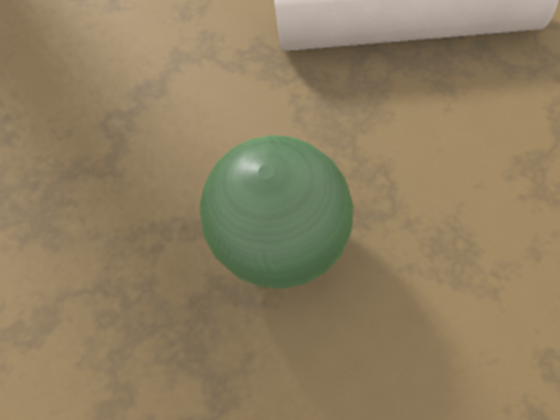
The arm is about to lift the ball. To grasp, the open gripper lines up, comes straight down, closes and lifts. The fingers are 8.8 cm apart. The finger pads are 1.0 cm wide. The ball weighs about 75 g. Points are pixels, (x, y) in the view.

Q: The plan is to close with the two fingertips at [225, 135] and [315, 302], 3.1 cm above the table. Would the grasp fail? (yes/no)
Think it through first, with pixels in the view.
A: Way in: clear.
The fingers overlap it by 3.1 cm from their tips.
Width at the pads: 6.1 cm
Once gripped, the pads press on it head-on.
Weight: about 75 g
Center of mass: [278, 213], 0.4 cm horizontally from the middle of where it's gripped
The pads can hold that.
Answer: no
